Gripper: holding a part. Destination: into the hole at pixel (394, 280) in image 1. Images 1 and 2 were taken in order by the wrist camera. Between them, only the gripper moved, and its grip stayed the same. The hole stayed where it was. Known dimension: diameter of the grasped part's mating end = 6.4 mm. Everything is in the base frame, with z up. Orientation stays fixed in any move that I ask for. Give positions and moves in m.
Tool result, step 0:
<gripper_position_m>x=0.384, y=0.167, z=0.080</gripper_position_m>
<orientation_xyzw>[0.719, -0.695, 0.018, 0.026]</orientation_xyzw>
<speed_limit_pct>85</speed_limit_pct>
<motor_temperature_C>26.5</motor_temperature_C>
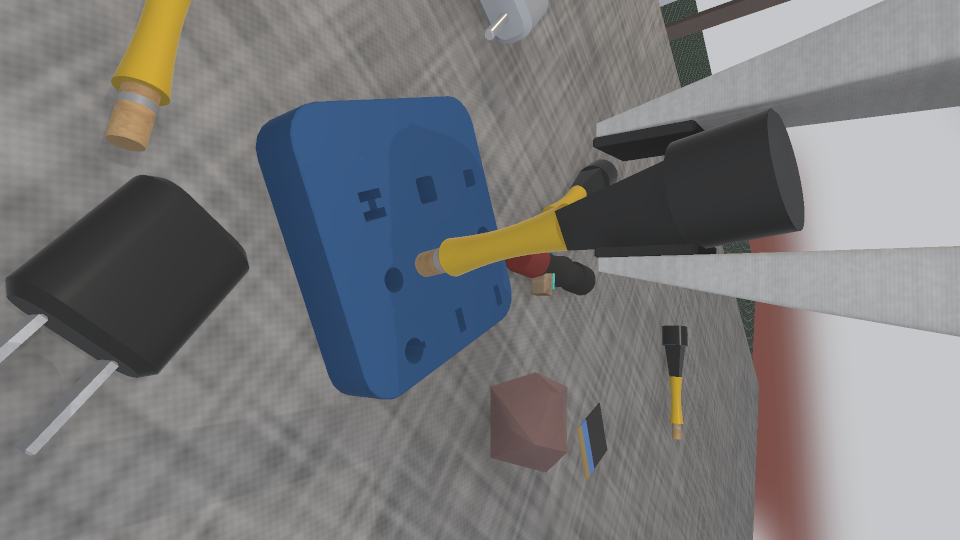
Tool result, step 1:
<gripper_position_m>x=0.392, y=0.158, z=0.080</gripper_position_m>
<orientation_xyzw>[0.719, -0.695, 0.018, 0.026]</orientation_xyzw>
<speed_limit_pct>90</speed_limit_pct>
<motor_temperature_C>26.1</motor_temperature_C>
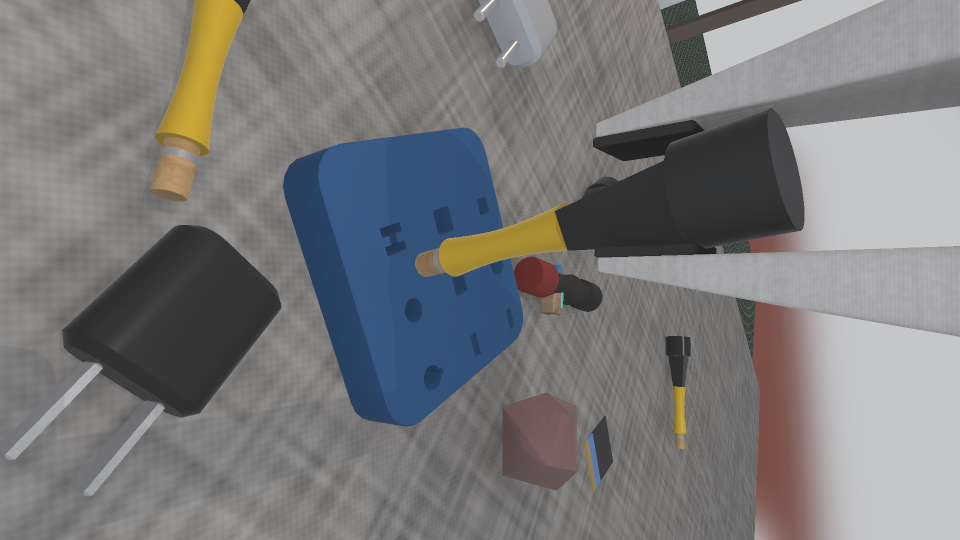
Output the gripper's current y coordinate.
0.158 m
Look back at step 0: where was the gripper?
x=0.384, y=0.167, z=0.080
